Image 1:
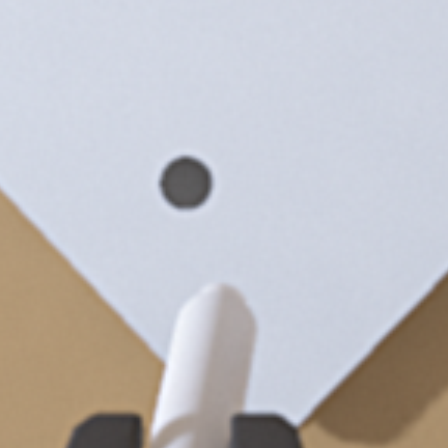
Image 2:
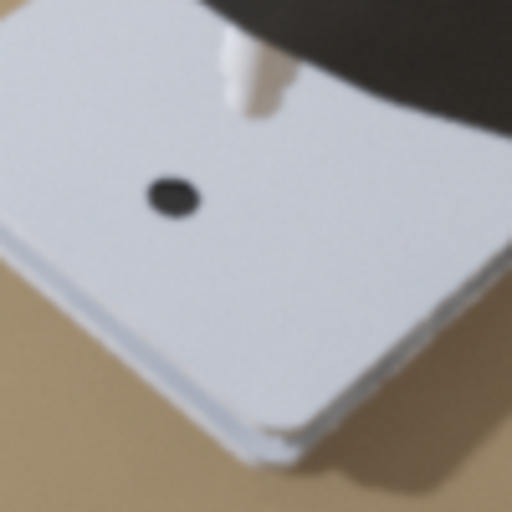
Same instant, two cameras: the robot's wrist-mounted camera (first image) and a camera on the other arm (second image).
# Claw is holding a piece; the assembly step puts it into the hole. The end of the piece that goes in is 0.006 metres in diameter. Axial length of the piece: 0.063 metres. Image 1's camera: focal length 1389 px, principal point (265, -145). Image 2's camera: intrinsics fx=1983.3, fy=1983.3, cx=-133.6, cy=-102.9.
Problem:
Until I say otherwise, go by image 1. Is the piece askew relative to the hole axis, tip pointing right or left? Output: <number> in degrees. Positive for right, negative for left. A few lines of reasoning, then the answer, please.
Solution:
Tip at (221, 310)
30 mm back along its center line: (198, 426)
If it were straight, that would be at (213, 386)
The difference has a component of 15.1 px left
At about 11.84 px/mm, that's 15.1 / 11.84 = 1.3 mm
Its back end leans asin(1.3 / 30) = 2° that way, so its tip points right
Final answer: 2
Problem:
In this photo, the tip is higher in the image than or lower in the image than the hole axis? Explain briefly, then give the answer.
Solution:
Tip at (221, 310), hole at (186, 183)
Gap along the axis ≈ 28.0 mm
Pushed straight in, it lands at (226, 262)
Its miss has a component of 79.6 px down in the image
Scale that way ≈ 8.09 px/mm
Offset = 79.6 / 8.09 = 9.8 mm
Final answer: lower
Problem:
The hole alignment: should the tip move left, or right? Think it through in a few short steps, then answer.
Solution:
Tip at (221, 310), hole at (186, 183)
Gap along the axis ≈ 28.0 mm
Pushed straight in, it lands at (226, 262)
Its miss has a component of 40.4 px right
Scale that way ≈ 7.91 px/mm
Offset = 40.4 / 7.91 = 5.1 mm
Final answer: left
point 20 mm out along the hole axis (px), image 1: (177, 205)
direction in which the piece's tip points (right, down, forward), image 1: [0.03, 0.00, 1.00]
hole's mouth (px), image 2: (173, 197)
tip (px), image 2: (255, 99)
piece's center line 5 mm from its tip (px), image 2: (259, 71)
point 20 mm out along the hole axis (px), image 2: (192, 83)
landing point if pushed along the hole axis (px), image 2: (223, 263)
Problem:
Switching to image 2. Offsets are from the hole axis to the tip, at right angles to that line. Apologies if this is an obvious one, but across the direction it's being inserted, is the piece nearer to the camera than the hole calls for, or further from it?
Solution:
nearer
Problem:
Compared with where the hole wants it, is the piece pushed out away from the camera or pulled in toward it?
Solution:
Pulled in
